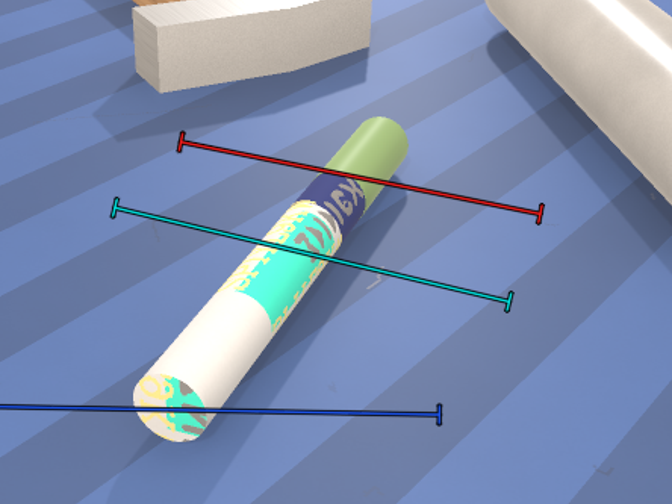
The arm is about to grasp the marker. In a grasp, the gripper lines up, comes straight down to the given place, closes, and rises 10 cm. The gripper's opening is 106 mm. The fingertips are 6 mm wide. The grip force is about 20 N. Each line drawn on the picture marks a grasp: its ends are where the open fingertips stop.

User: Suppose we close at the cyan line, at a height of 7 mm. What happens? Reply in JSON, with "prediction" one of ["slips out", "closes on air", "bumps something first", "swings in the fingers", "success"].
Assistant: {"prediction": "success"}
